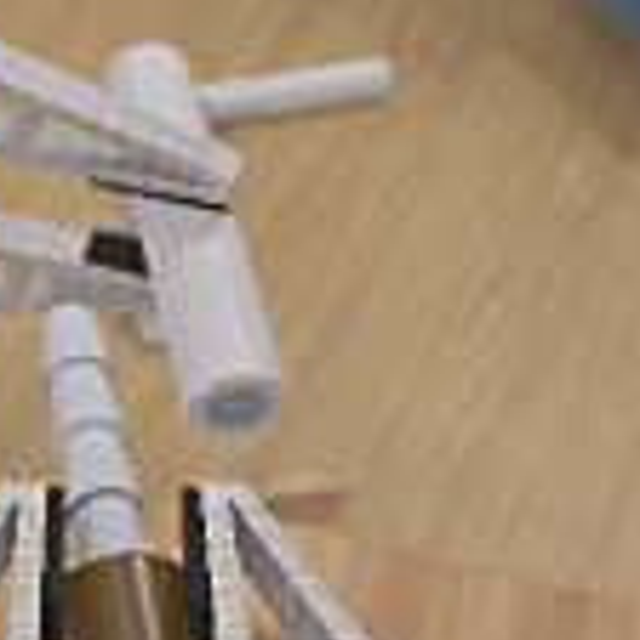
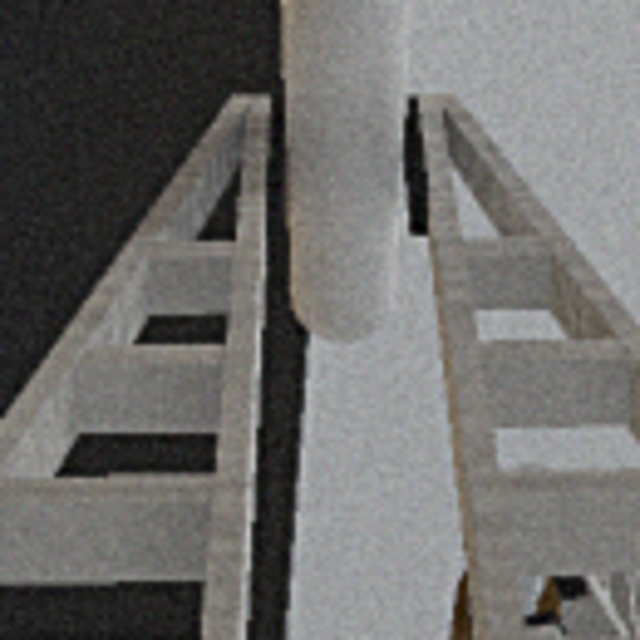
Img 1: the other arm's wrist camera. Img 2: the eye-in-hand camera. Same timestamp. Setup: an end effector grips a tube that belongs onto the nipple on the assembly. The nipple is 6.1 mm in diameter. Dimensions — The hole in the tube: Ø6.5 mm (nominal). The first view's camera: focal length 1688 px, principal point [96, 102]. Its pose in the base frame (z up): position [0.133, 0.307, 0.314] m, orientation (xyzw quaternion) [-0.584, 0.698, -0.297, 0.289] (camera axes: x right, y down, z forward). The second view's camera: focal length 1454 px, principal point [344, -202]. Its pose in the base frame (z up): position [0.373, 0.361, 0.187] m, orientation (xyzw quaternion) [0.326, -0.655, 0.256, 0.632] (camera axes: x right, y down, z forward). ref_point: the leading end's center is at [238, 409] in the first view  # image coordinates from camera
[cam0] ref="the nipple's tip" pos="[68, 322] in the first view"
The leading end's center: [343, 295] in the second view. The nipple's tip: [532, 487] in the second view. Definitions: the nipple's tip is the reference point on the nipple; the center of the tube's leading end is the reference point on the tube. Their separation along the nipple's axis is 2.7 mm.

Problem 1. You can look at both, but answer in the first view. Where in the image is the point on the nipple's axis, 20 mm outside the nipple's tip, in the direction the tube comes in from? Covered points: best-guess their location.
[40, 174]
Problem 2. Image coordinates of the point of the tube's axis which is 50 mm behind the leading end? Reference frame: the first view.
[150, 92]
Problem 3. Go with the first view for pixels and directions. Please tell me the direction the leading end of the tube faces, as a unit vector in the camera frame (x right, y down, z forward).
[0.15, 0.64, -0.75]
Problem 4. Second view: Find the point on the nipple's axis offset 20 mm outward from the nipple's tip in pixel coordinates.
[554, 384]
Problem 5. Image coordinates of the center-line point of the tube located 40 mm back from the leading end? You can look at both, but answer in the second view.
[346, 43]
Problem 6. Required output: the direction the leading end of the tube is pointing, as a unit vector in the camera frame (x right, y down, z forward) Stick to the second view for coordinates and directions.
[-0.01, 0.75, 0.66]
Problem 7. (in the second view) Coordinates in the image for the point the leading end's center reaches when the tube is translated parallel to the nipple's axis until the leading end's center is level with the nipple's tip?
[342, 308]
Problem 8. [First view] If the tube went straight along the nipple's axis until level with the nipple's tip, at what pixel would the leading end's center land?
[244, 430]
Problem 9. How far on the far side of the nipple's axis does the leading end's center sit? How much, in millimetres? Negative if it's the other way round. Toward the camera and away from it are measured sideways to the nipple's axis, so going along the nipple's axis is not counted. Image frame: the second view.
15
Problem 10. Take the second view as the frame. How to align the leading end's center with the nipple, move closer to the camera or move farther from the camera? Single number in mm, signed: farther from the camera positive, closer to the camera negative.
-15
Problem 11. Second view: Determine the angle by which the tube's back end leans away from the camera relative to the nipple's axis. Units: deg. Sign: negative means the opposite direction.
0
